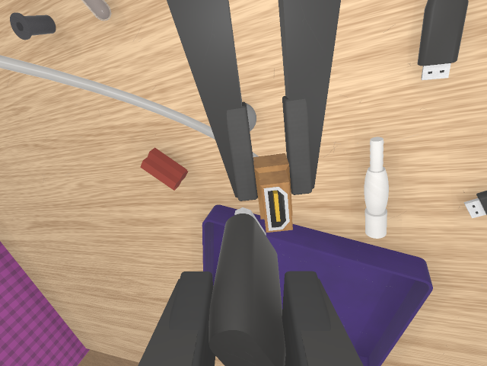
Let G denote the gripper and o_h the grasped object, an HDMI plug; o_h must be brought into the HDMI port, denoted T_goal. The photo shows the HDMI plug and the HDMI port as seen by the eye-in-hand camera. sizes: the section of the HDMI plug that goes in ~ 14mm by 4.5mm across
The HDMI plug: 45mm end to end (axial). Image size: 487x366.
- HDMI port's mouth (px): (277,209)
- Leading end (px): (252,224)
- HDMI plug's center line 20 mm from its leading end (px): (250,266)
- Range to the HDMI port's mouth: 9.8 cm
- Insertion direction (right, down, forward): [0.03, -0.45, 0.89]
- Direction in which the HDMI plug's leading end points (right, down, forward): [0.07, -0.42, 0.90]
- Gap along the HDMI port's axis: 6 mm
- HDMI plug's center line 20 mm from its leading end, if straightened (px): (254,268)
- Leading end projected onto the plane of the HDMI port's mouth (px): (251,213)
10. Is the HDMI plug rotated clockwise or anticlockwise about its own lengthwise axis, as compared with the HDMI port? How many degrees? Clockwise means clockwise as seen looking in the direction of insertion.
23° anticlockwise
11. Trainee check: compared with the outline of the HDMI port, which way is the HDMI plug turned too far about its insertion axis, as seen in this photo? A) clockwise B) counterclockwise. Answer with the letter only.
B
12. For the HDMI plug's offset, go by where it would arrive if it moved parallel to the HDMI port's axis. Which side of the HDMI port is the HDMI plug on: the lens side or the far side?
the far side
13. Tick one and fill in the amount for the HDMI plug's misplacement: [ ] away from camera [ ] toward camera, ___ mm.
Away from camera, 1 mm
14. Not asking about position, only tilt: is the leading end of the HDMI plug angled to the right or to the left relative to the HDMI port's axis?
Right
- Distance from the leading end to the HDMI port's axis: 9 mm
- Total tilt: 3°
